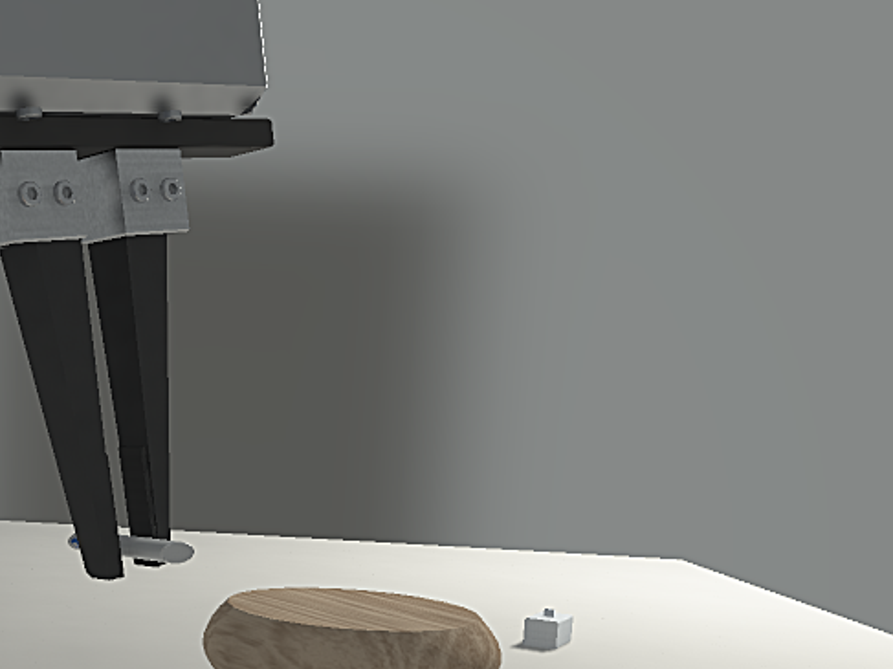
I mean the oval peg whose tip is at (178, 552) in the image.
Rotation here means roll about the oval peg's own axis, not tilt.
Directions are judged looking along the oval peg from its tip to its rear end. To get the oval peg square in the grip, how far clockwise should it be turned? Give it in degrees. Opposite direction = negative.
-10

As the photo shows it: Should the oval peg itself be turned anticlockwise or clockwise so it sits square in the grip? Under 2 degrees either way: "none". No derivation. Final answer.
Anticlockwise

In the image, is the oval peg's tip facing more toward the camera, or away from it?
Toward
